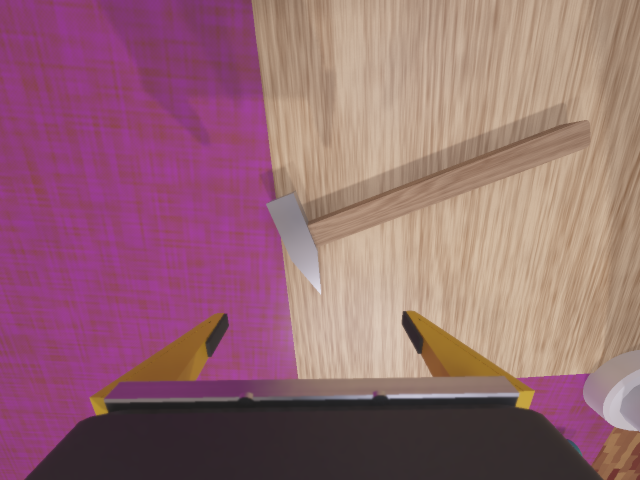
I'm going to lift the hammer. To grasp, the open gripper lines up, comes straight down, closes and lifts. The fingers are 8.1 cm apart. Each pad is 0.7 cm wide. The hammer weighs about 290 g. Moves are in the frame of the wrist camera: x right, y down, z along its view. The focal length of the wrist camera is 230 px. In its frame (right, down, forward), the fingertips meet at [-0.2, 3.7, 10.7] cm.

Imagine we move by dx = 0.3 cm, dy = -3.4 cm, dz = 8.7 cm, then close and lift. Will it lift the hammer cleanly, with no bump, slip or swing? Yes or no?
Yes

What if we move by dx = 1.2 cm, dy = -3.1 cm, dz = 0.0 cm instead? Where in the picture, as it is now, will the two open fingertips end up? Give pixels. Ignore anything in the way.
[254, 253] and [427, 251]

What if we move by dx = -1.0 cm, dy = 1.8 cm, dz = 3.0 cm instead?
[231, 331] and [366, 329]

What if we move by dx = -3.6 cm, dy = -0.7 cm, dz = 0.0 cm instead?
[151, 303] and [324, 301]

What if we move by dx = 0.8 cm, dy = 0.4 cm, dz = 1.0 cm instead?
[252, 321] and [410, 319]
